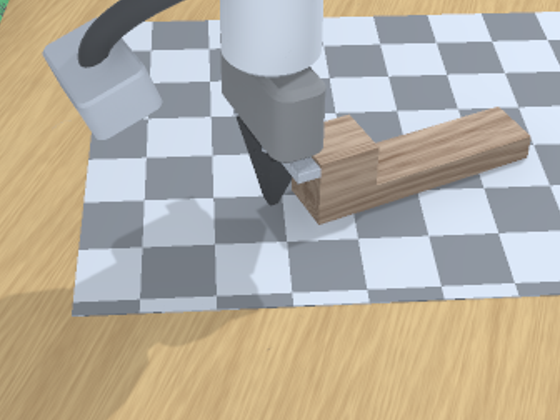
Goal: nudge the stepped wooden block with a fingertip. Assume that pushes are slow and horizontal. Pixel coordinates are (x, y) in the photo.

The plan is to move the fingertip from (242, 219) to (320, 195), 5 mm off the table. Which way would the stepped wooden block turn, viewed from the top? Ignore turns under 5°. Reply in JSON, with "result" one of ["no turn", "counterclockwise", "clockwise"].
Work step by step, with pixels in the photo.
In the photo, it goes mostly right.
The center of mass is at (390, 161). Projected to the push's height, it's at (389, 174).
The push's line passes through the center of mass.
Pushing right, through the center of mass, slides it with almost no turn.
Answer: {"result": "no turn"}
